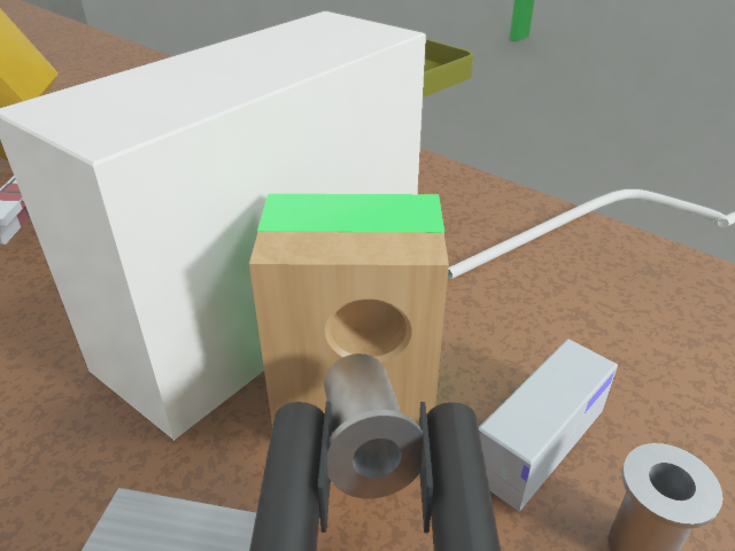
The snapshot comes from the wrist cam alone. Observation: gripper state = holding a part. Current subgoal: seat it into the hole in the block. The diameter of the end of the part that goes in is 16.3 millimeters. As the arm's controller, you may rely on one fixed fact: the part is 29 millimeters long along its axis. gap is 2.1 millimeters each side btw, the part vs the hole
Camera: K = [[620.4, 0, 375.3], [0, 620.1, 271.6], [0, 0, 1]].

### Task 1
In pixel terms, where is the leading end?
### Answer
[355, 381]

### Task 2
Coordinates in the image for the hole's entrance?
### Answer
[368, 332]

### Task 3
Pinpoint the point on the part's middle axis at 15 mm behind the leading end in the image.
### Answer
[365, 417]

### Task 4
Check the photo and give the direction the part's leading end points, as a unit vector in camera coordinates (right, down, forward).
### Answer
[-0.18, -0.40, 0.90]

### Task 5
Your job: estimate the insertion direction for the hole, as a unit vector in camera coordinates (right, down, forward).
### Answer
[0.00, -0.60, 0.80]

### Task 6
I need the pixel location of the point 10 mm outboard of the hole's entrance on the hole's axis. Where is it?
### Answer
[367, 359]

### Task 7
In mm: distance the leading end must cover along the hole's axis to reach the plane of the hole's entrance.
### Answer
11.8 mm

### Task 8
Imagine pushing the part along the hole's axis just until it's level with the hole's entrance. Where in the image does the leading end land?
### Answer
[357, 349]

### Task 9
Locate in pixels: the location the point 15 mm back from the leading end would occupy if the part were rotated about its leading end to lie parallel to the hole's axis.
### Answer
[354, 428]

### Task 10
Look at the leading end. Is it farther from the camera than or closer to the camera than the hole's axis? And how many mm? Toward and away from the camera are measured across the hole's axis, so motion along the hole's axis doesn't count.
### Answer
6.2 mm farther

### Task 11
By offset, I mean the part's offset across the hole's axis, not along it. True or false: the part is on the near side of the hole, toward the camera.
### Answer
False

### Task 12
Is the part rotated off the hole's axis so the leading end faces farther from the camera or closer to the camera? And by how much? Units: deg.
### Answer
13.3° farther

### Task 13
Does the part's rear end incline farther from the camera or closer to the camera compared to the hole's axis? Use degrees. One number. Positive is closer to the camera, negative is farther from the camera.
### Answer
13.3

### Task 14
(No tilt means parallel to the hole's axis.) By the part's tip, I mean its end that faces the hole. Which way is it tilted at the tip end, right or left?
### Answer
left

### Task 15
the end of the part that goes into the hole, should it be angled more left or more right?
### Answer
right

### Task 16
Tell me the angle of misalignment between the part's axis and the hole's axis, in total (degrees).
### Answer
16.7
